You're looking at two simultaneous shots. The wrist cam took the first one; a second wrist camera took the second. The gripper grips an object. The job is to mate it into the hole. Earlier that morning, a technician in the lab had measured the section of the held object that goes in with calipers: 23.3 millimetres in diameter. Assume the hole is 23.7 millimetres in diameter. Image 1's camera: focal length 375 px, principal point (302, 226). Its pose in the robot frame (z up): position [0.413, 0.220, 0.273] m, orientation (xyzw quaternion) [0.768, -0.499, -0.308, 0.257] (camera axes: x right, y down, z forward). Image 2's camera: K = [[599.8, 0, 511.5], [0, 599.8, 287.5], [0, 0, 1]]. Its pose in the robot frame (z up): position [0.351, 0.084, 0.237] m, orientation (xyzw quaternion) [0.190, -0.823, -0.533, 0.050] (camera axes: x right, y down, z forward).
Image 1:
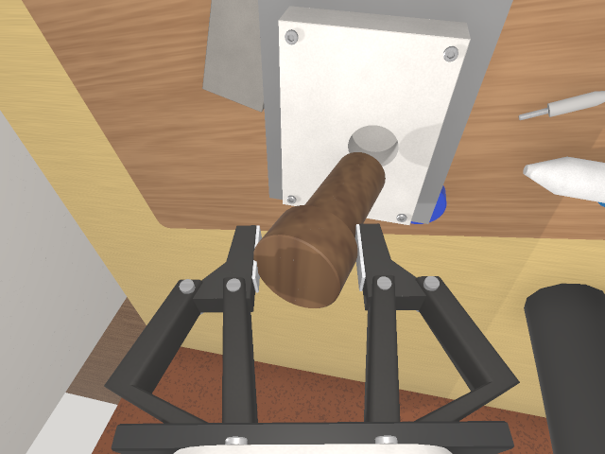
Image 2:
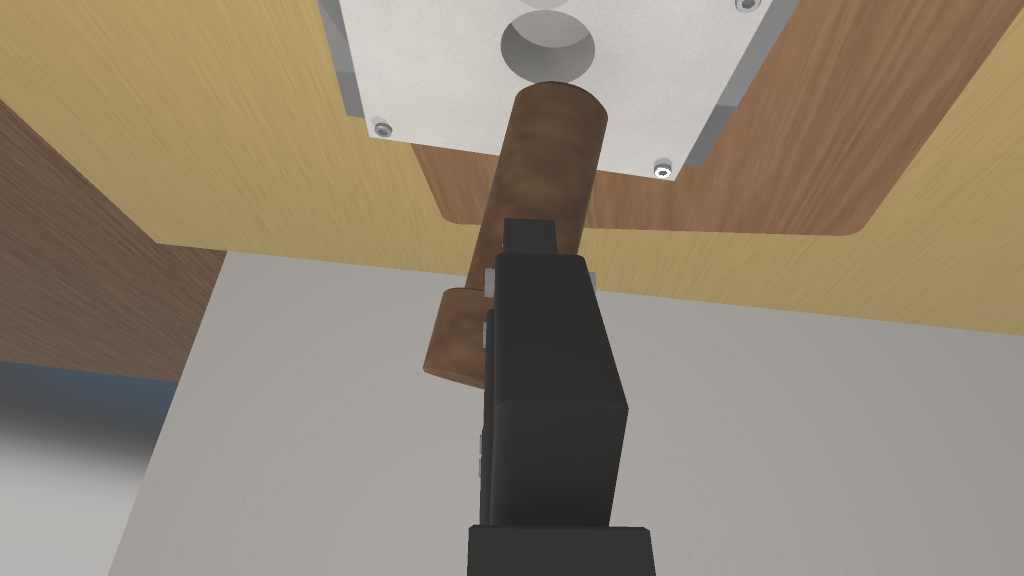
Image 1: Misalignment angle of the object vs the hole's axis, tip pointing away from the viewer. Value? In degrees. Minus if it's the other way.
6
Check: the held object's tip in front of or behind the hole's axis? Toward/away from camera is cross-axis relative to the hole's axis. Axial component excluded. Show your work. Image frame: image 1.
Image 1: tip at (361, 173), hole at (372, 147)
Image 2: tip at (562, 104), hole at (547, 50)
Let g be the gap along the axis, d the offset away from image 1's camera, and s the offset to the right in image 1
s ≈ -3.0 mm
In image 1 it looks 12.2 mm out along the axis: 0.55 g + 0.83 d + 0.01 s = 12.2
In image 2 it looks 11.8 mm out along the axis: 0.68 g + 0.01 d - 0.73 s = 11.8
Solving: g = 14.1 mm, d = 5.4 mm
=> Behind
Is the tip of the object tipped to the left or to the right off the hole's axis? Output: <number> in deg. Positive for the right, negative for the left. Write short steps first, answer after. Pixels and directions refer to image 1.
Tip at (361, 173)
50 mm back along its center line: (319, 237)
If it were straight, that would be at (346, 255)
The difference has a component of 30.0 px to the left
At about 2.72 px/mm, that's 30.0 / 2.72 = 11.0 mm
Its tail end leans asin(11.0 / 50) = 13° that way, so its tip points to the right
=> 13
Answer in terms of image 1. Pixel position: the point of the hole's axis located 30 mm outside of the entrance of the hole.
(366, 187)
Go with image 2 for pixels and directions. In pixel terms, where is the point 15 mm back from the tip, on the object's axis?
(548, 159)
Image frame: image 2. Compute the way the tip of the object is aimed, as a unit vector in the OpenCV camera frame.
[0.24, -0.95, 0.22]
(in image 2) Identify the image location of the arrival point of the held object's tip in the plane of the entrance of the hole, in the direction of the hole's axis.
(567, 62)
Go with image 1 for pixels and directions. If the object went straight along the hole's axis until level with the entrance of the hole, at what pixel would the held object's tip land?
(364, 156)
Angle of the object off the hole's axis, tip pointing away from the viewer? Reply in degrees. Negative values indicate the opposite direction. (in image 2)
-13
